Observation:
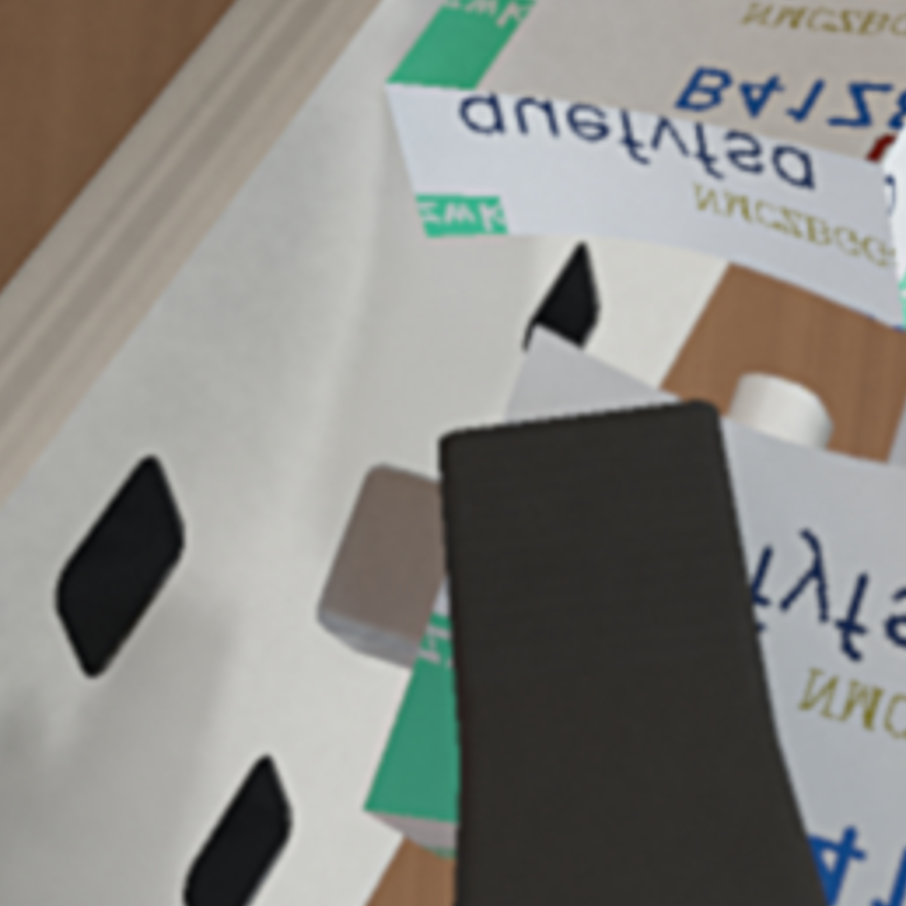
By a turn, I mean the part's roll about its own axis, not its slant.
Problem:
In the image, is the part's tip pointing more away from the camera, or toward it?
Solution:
away
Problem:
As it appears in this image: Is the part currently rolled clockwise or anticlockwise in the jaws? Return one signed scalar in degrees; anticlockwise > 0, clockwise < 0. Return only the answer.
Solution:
25
